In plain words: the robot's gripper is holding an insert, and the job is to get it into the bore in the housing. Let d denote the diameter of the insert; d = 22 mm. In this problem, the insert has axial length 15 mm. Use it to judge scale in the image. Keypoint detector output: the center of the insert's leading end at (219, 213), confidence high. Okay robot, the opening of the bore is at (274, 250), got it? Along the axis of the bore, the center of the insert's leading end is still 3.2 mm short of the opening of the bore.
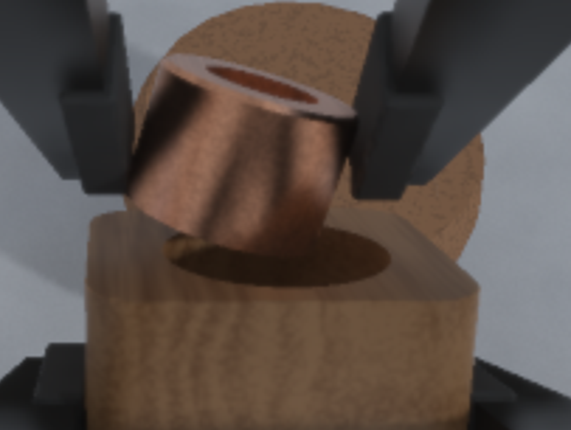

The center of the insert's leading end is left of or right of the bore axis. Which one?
left
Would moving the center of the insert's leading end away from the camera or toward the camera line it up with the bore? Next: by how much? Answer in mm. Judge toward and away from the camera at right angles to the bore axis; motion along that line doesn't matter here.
toward, 2.8 mm
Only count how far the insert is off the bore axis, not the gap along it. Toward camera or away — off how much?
2.8 mm away from the camera.
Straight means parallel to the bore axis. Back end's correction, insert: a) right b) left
b
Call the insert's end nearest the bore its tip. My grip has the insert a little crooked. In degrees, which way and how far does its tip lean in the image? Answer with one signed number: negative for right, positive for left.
16°
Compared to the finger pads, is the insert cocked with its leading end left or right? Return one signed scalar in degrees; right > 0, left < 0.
-16
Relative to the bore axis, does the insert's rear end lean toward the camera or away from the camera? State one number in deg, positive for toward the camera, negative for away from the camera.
1
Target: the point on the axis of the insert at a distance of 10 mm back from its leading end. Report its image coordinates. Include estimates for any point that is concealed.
(247, 129)
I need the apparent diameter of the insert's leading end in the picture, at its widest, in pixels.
199 px
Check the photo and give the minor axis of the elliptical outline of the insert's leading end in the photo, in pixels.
54 px
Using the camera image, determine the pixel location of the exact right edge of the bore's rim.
(390, 254)
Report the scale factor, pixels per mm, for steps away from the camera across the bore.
2.7
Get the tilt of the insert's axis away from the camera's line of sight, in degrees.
74 degrees
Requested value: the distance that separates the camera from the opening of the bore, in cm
10.5 cm
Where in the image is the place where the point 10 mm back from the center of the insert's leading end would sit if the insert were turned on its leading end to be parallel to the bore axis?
(221, 124)
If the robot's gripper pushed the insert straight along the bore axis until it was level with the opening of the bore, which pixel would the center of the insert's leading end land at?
(218, 241)
